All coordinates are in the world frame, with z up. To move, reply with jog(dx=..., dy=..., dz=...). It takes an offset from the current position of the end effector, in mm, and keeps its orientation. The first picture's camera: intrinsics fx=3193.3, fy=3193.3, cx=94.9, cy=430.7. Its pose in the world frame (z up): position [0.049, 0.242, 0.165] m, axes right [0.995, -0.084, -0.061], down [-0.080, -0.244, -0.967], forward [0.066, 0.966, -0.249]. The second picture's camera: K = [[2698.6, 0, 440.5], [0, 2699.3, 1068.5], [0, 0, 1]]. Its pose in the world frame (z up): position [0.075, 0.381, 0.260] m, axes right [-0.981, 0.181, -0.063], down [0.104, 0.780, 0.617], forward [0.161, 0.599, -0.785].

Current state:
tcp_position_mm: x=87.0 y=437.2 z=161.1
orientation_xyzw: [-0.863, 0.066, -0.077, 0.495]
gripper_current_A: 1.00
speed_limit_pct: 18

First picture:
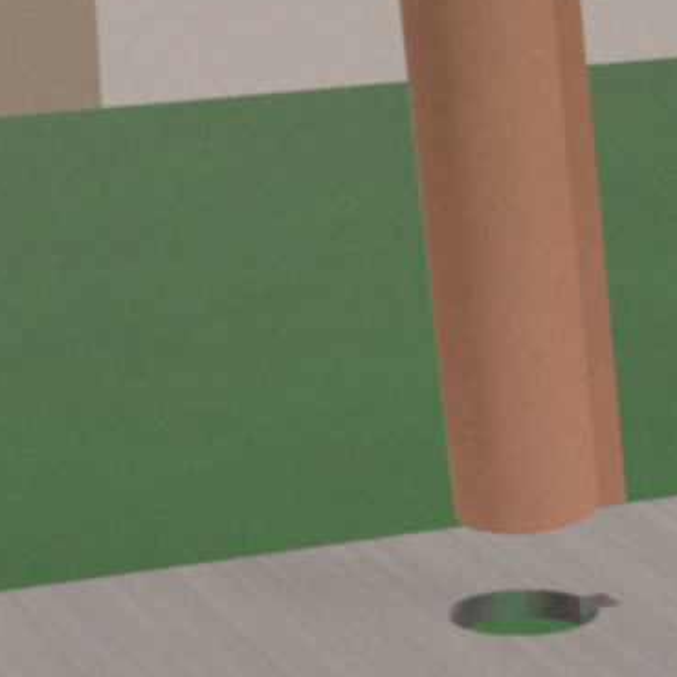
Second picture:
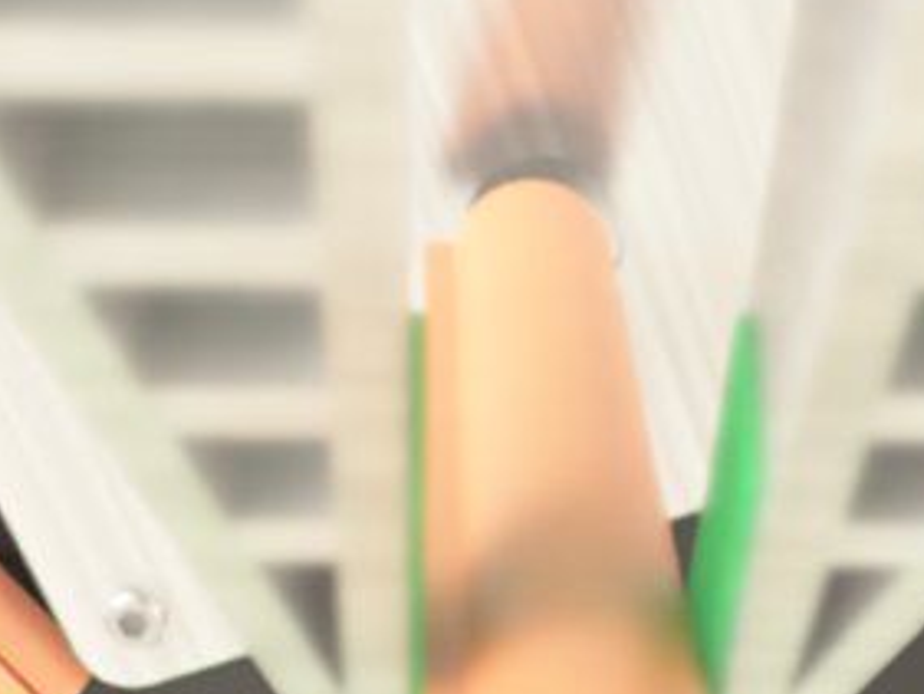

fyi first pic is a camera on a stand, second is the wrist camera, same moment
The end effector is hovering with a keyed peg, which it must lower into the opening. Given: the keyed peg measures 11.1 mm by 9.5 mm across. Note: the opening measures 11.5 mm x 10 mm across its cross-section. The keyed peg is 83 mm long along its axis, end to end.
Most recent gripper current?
1.00 A
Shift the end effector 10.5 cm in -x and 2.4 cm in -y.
jog(dx=-105.0, dy=-24.0, dz=0.0)
